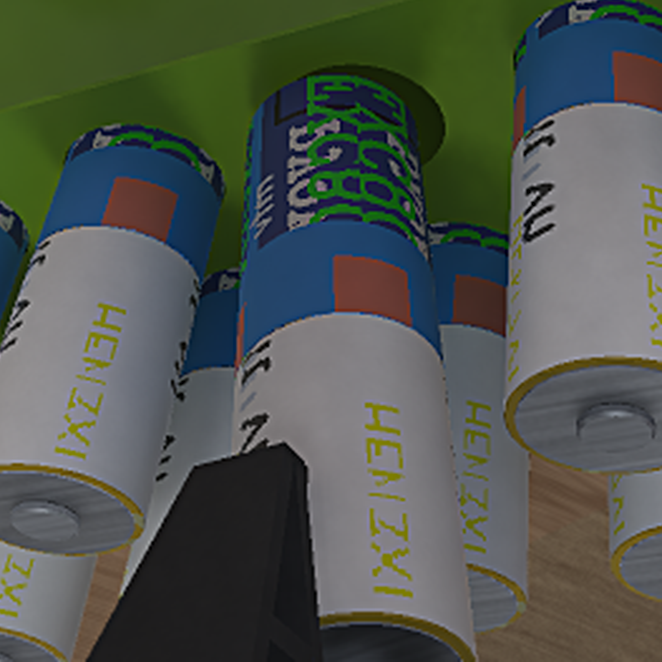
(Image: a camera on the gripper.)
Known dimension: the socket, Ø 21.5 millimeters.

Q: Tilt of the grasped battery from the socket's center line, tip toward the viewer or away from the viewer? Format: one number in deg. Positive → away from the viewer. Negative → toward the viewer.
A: 10
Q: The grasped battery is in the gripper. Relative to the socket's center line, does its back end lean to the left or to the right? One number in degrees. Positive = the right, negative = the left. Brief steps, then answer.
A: Tip at [333, 139]
50 mm back along its center line: [343, 480]
If it were straight, that would be at [270, 523]
The difference has a component of 65.7 px to the right
At about 10.52 px/mm, that's 65.7 / 10.52 = 6.2 mm
Its back end leans asin(6.2 / 50) = 7° that way, so its tip points to the left
So: 7
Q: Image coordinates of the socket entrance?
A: [361, 124]
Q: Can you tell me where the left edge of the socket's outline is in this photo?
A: [276, 112]
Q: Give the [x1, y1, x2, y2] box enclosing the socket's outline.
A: [276, 64, 445, 179]
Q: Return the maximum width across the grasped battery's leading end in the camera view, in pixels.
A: 170 px
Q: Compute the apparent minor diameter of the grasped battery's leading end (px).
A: 130 px
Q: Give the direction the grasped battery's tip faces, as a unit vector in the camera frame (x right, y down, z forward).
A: [-0.10, -0.59, 0.80]
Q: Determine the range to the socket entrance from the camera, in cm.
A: 16.7 cm
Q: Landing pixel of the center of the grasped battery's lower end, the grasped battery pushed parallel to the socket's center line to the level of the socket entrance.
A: [336, 116]
